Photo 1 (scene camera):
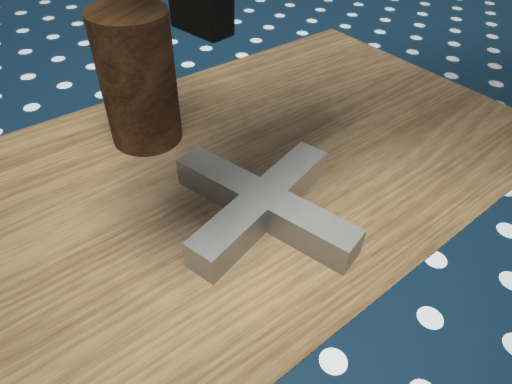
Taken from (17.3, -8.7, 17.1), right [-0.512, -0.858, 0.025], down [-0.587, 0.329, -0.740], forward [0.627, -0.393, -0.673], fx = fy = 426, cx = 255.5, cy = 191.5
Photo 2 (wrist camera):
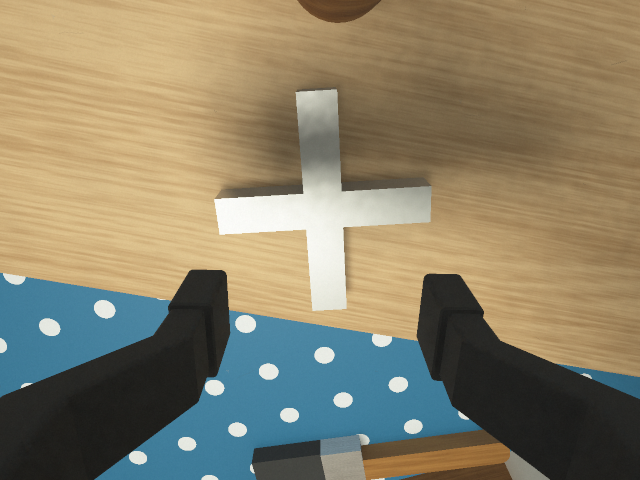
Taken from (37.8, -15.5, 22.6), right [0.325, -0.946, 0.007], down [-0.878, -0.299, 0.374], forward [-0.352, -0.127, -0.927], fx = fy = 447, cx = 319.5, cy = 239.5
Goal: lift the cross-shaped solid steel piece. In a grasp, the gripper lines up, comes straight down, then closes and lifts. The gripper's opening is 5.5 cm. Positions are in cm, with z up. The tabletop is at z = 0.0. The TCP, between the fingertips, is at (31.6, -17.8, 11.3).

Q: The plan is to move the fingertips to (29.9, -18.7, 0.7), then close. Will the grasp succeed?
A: No

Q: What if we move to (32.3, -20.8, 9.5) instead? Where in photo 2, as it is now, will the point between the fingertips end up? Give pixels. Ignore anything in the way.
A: (413, 285)

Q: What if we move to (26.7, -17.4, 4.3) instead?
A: (279, 312)

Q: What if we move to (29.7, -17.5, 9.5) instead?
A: (294, 322)

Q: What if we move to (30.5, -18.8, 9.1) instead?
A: (338, 307)

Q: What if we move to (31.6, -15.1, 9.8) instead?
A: (240, 256)

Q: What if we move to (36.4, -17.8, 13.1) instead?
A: (399, 162)

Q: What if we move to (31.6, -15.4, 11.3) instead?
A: (241, 281)
